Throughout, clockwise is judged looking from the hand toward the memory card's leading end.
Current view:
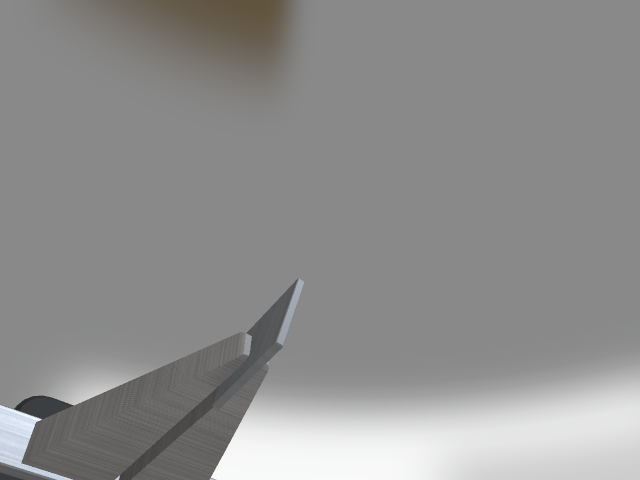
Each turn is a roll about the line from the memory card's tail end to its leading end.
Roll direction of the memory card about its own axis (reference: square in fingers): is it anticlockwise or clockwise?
Anticlockwise

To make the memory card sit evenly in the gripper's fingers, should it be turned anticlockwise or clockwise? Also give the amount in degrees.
Clockwise, 13°
